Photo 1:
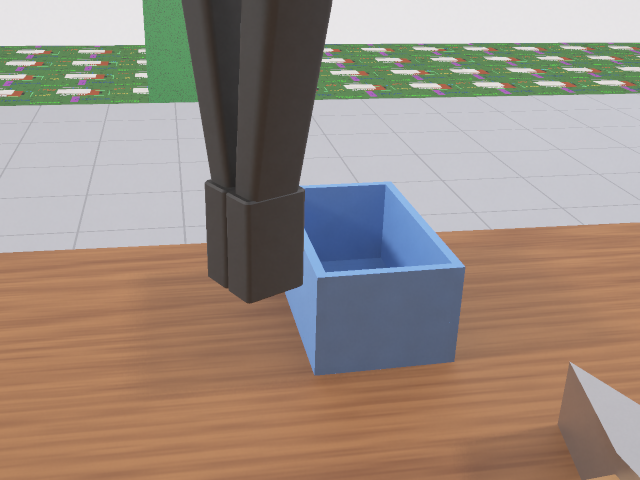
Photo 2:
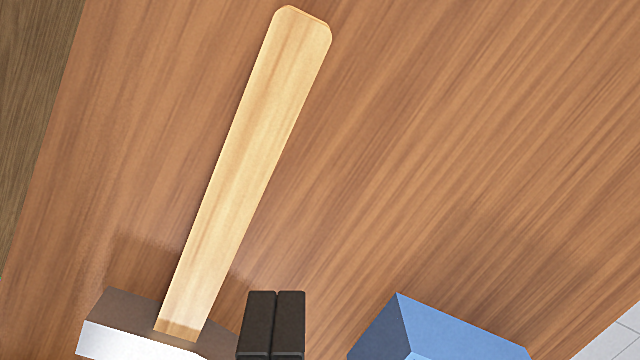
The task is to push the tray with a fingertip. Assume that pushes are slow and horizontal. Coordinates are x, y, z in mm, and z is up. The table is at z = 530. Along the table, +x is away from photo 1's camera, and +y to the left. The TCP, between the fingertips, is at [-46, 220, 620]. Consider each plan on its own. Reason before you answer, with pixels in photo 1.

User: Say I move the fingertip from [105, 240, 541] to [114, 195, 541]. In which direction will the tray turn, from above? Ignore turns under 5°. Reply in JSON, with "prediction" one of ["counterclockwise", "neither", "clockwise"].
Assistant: Center of mass: [356, 275]
Path: [238, 281] to [335, 275]
Looking along the push, its line passes 14 mm left of the center of mass.
Pushing on the left turns it clockwise.
Answer: {"prediction": "clockwise"}

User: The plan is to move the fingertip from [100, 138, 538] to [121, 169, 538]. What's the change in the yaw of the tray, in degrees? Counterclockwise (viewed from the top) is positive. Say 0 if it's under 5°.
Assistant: Center of mass: [356, 275]
Path: [458, 297] to [388, 275]
Looking along the push, its line passes 26 mm right of the center of mass.
Pushing on the right turns it counterclockwise.
Answer: 20

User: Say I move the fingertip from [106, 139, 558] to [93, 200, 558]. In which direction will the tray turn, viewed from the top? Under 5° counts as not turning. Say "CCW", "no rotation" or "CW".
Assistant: Center of mass: [356, 275]
Path: [460, 254] to [327, 263]
Looking along the push, its line passes 6 mm left of the center of mass.
Pushing on the left turns it clockwise.
Answer: CW

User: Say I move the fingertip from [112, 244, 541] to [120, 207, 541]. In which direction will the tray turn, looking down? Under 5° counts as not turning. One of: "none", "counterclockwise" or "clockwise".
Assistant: Center of mass: [356, 275]
Path: [233, 274] to [311, 268]
Looking along the push, its line passes 22 mm left of the center of mass.
Pushing on the left turns it clockwise.
Answer: clockwise
